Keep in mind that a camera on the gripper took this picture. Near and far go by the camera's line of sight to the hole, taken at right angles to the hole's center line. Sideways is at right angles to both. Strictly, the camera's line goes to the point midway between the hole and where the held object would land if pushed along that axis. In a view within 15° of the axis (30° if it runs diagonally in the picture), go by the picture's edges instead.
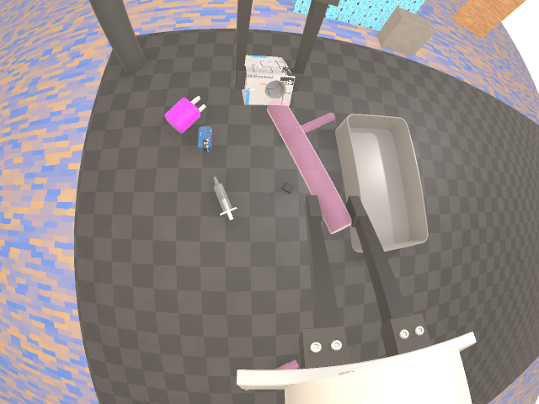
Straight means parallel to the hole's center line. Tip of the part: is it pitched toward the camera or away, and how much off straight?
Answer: Toward, 21°
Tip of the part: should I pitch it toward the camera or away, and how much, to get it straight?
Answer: Away, 21°
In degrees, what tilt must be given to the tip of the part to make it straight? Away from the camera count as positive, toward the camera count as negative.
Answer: +21°
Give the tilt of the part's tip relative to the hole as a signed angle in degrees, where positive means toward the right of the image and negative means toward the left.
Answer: -7°
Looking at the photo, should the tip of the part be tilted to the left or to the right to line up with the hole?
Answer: To the right.
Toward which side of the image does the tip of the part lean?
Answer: Left
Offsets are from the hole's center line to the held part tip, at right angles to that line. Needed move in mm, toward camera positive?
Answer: 5 mm
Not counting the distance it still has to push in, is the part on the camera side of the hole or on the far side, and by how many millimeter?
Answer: On the far side, 5 mm.
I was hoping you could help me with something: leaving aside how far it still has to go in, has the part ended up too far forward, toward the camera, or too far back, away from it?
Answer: back
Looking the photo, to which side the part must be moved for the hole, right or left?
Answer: Right
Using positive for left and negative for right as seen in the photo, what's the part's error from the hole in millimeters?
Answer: +4 mm
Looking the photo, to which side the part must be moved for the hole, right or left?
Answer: Right
